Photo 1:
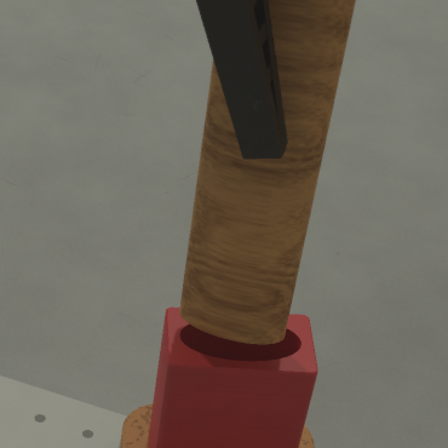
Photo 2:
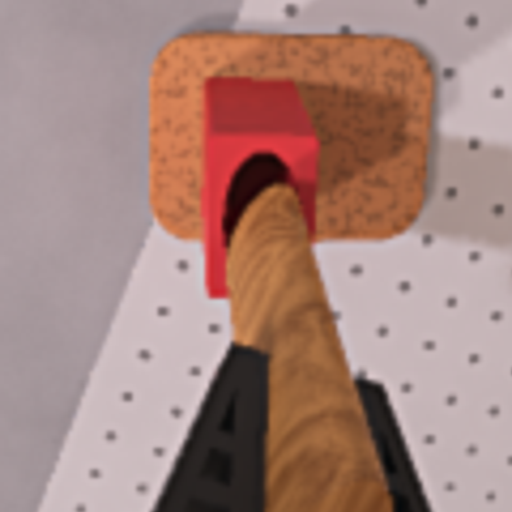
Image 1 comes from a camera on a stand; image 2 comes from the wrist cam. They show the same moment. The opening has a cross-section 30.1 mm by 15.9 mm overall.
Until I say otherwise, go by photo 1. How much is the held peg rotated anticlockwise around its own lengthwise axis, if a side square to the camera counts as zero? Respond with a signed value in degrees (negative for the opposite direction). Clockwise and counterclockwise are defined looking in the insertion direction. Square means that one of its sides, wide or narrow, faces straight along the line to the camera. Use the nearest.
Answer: -9
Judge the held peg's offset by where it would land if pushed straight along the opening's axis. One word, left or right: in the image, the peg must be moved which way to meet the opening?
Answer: right
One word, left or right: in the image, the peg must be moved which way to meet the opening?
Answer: right
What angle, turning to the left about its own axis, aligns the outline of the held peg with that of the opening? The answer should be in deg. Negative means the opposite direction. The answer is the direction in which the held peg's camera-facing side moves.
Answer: -19
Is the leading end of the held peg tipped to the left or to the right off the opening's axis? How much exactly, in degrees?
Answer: Right, 1°
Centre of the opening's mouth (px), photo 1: (240, 339)
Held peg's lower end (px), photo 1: (231, 323)
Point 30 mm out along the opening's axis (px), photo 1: (259, 241)
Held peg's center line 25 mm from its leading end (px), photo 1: (245, 241)
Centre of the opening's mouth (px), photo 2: (261, 220)
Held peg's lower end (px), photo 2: (262, 243)
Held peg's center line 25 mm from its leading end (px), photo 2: (273, 300)
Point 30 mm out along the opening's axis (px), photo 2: (274, 285)
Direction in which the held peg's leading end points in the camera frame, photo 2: [-0.11, -0.23, 0.97]
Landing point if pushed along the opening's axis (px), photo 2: (260, 233)
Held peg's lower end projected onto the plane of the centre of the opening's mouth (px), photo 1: (228, 338)
